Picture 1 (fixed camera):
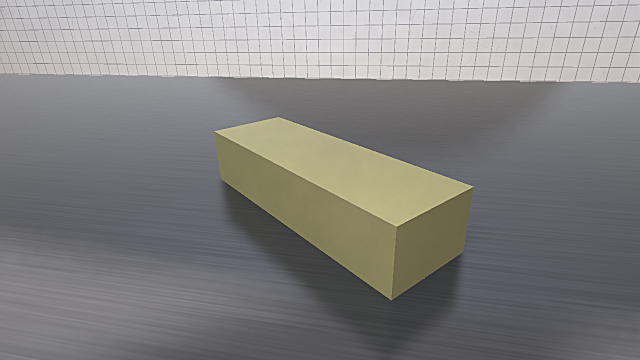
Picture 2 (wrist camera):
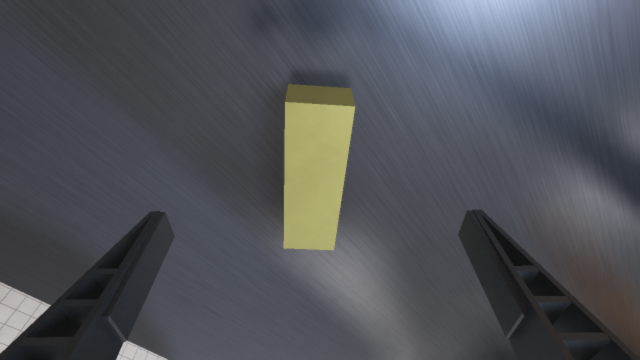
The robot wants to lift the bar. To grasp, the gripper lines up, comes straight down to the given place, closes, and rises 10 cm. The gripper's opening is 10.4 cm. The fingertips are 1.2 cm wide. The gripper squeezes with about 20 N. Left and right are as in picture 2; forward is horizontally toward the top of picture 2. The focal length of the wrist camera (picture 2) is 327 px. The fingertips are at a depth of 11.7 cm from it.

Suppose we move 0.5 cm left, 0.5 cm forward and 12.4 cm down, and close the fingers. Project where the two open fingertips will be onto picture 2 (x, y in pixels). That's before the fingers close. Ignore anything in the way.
[228, 81] and [388, 81]

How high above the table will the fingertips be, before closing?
0.9 cm

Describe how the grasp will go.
A finger catches its edge, and pushes it aside.
